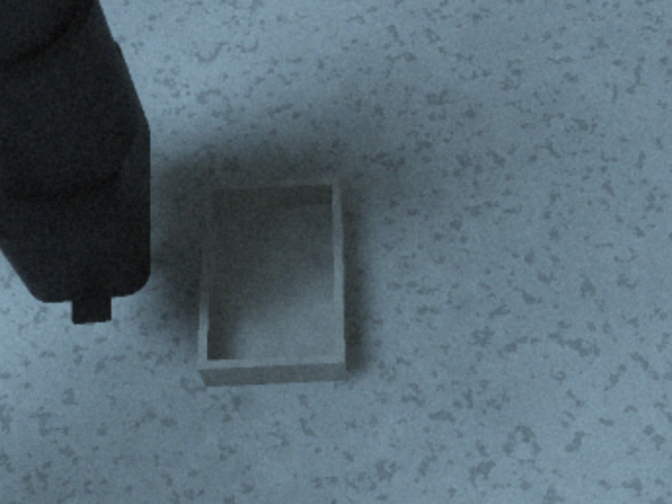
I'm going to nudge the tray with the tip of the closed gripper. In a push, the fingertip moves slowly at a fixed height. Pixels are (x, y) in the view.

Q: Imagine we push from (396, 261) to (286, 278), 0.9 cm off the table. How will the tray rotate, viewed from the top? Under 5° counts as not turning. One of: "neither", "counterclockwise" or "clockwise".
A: neither
